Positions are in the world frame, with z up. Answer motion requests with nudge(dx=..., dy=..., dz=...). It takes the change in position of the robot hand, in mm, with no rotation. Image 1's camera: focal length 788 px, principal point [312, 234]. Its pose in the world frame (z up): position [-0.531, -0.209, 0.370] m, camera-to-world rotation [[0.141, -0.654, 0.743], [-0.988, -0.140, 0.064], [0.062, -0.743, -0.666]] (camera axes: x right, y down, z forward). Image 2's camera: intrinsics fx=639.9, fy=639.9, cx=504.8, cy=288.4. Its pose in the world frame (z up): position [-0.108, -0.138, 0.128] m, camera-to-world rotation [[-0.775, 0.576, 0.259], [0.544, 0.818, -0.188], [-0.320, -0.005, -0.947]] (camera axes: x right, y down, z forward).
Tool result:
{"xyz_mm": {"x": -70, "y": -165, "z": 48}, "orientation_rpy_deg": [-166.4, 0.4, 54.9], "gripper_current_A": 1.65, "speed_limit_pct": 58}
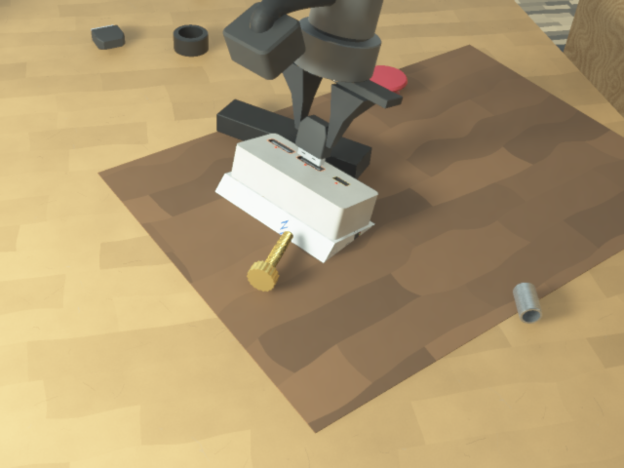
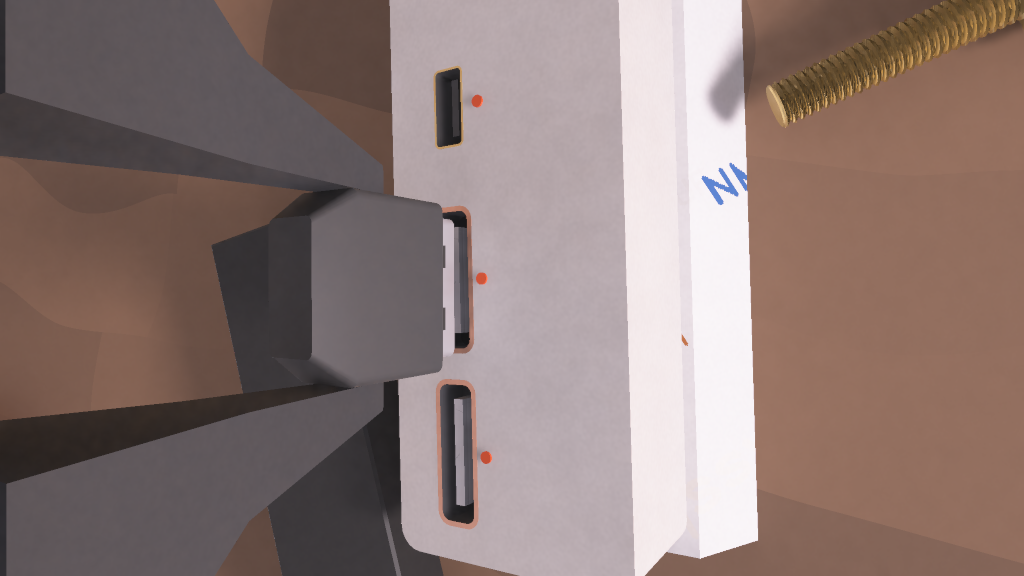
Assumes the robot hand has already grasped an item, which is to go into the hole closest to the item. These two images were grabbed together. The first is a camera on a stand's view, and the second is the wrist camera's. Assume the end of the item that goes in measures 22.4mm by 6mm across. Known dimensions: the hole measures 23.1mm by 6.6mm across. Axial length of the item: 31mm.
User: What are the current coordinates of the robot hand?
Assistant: {"x": -70, "y": -165, "z": 48}
